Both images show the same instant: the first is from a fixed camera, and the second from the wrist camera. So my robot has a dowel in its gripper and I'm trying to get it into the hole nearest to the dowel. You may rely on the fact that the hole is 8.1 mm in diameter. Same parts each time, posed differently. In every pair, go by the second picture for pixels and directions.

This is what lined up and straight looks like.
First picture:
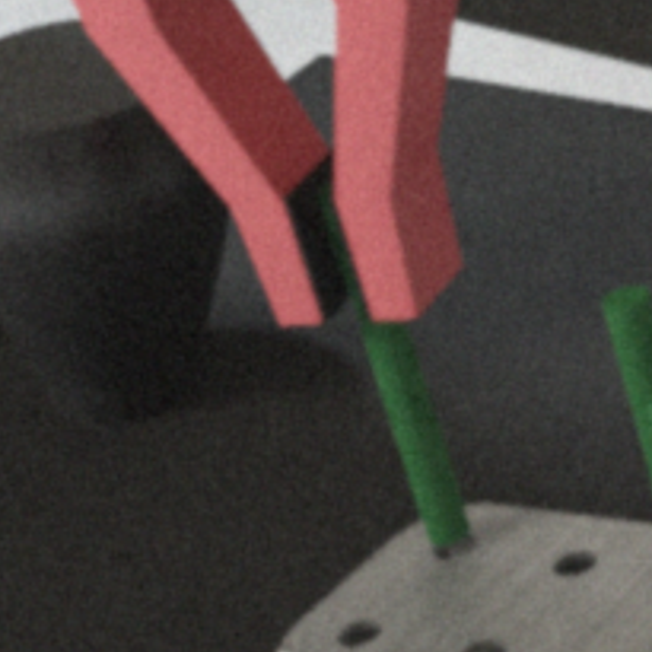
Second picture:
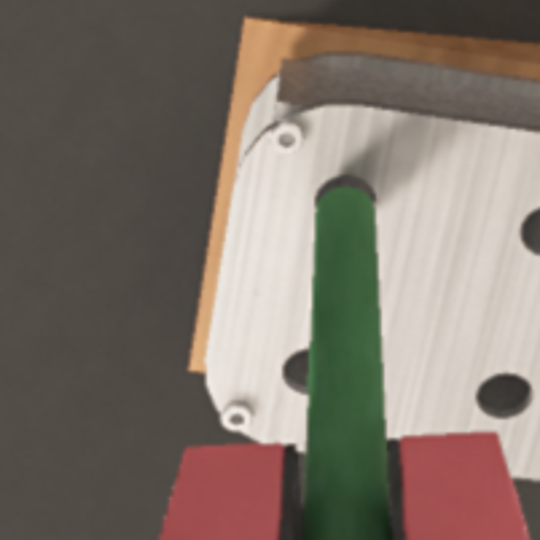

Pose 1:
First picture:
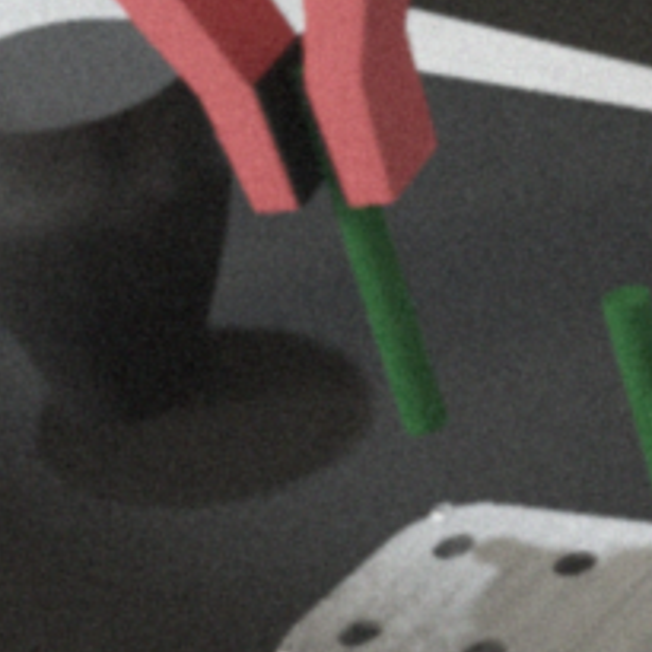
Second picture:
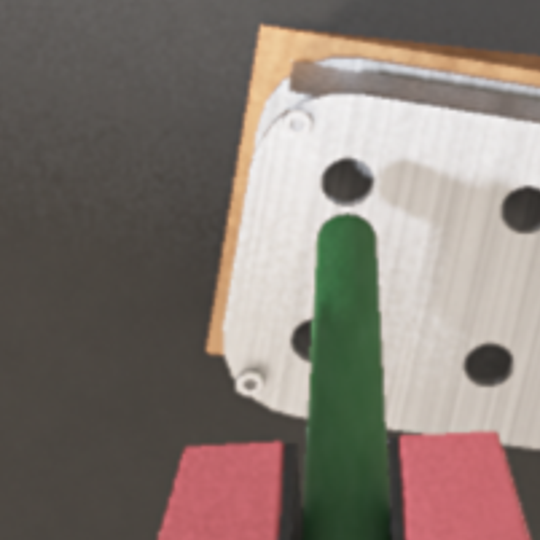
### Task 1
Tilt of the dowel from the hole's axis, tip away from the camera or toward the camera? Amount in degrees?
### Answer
0.0°
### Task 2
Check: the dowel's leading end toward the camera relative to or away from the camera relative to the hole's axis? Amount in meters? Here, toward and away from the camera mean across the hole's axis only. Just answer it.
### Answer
Toward, 0.0035 m
